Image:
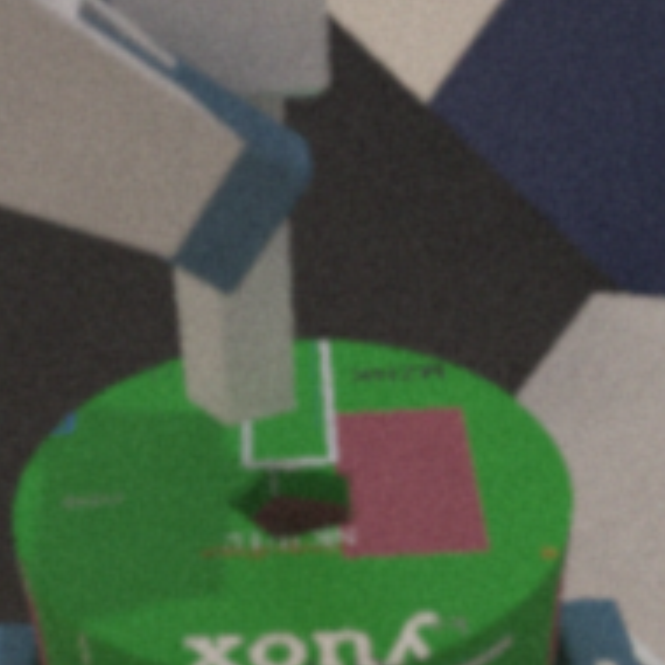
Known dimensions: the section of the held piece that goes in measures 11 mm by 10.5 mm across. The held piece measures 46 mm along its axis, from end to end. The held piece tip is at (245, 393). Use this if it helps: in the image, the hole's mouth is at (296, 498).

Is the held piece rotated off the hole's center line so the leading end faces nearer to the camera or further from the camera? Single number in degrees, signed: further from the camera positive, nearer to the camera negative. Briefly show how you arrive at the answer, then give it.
Leading end at (245, 393)
30 mm back along its center line: (225, 86)
If it were straight, that would be at (225, 86)
The difference has a component of 0.2 px nearer to the camera
At about 4.72 px/mm, that's 0.2 / 4.72 = 0.0 mm
Its tail end leans asin(0.0 / 30) = 0° that way
Answer: 0

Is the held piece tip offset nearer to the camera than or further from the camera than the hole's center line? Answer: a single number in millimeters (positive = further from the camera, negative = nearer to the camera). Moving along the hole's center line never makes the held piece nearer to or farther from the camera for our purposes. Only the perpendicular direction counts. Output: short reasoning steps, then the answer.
Leading end at (245, 393), hole at (296, 498)
Gap along the axis ≈ 10.5 mm
Pushed straight in, it lands at (251, 479)
Its miss has a component of 21.2 px further from the camera
Scale that way ≈ 5.81 px/mm
Offset = 21.2 / 5.81 = 3.6 mm
Answer: +3.6

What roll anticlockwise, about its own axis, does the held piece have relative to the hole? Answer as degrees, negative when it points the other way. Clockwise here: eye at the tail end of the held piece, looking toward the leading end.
+2

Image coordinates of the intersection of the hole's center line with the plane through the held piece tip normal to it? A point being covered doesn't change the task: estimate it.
(293, 411)

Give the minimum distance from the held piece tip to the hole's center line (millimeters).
5.8 mm
